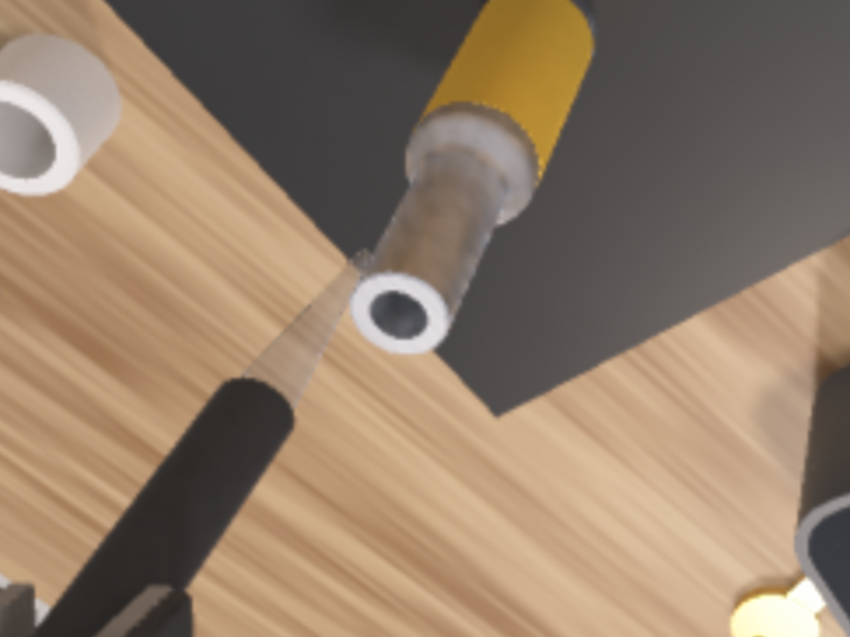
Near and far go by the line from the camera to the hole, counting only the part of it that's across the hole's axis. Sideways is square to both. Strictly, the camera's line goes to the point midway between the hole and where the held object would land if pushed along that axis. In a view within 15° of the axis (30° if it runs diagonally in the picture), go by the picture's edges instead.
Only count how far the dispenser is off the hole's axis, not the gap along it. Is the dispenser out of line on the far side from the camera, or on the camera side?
On the camera side, 15 mm.
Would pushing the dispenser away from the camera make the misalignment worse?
No
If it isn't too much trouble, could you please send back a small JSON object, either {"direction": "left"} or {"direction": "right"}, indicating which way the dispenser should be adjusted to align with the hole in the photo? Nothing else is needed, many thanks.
{"direction": "right"}
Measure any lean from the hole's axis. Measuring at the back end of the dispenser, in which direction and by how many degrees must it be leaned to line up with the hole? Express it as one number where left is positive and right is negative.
-4°
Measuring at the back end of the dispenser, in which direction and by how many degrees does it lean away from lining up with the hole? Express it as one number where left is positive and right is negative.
+4°
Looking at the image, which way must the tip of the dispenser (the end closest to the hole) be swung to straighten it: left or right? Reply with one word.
left
